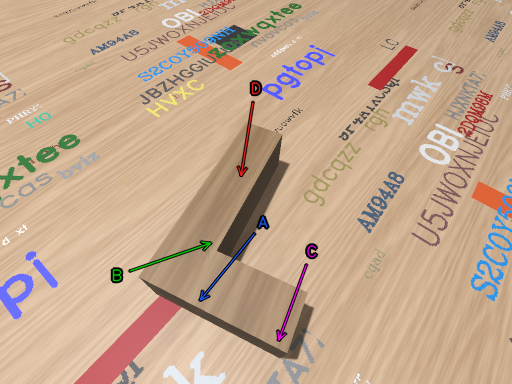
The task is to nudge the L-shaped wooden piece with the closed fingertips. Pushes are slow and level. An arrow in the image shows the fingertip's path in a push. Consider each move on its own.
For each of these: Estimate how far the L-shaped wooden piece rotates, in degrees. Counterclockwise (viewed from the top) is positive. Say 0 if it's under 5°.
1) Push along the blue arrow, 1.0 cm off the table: -14
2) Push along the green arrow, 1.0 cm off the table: 17
